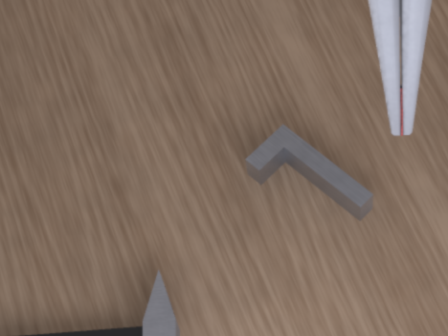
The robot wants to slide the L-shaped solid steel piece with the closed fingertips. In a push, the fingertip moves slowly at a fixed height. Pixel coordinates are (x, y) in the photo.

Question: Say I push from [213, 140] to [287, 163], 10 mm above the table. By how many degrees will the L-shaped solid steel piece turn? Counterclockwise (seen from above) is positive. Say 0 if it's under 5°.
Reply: 0
